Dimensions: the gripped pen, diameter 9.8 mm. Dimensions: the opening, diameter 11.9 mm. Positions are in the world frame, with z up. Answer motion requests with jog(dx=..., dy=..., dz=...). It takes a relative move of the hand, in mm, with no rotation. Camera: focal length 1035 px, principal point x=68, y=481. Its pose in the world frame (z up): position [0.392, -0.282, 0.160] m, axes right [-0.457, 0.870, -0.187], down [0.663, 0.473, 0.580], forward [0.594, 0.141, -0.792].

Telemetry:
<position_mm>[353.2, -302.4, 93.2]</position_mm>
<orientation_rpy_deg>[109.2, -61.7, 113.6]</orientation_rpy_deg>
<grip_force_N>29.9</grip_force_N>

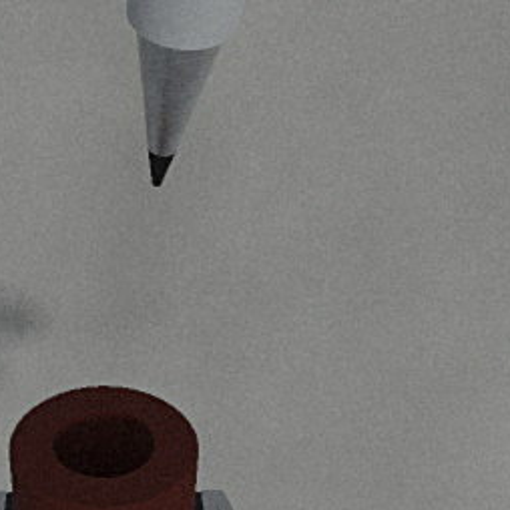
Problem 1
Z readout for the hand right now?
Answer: 93.2 mm
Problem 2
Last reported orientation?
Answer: [109.2, -61.7, 113.6]
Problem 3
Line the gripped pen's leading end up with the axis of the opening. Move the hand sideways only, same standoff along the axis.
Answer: jog(dx=2.9, dy=-3.3, dz=7.9)
